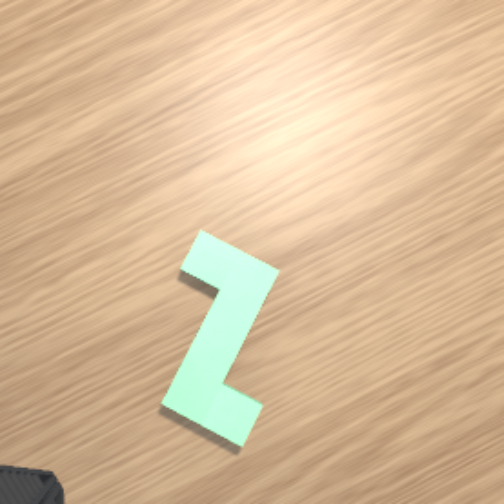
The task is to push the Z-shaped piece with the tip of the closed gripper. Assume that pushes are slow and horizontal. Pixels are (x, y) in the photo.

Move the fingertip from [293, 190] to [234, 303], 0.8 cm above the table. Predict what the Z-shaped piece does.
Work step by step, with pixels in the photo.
In the photo, it goes mostly down.
The center of mass is at [220, 335].
The push's line passes through the center of mass.
Pushing down, through the center of mass, slides it with almost no turn.
Answer: It slides along with almost no turn.
